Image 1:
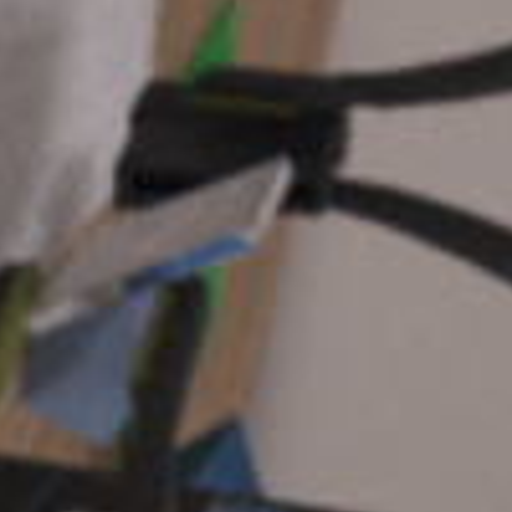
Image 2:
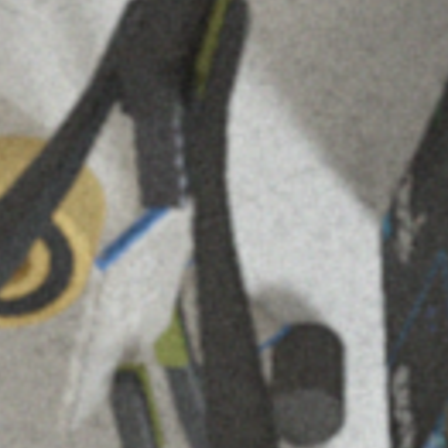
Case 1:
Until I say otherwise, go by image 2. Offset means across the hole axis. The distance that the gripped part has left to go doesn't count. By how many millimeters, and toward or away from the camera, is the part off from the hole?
2 mm away from the camera.
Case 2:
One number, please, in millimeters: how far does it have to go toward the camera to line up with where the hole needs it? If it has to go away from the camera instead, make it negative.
+2 mm
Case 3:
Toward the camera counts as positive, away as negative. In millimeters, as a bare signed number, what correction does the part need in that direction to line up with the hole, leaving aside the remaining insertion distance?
2
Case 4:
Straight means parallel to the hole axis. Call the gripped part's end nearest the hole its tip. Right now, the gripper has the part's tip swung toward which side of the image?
Right
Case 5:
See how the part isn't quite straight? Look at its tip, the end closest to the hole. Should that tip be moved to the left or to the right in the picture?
Left
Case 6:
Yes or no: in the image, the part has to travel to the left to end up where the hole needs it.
No
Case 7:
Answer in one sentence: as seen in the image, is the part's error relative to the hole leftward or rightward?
Its error is leftward.
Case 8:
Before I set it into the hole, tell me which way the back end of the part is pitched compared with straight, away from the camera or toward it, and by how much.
Away from the camera by 4°
